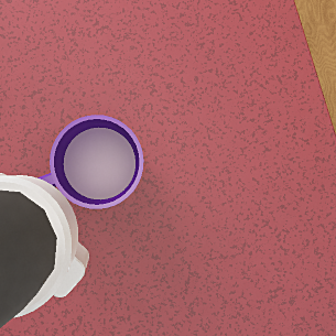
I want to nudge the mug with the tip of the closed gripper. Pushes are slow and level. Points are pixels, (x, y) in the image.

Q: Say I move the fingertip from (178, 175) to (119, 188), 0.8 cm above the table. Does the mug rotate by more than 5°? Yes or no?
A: Yes
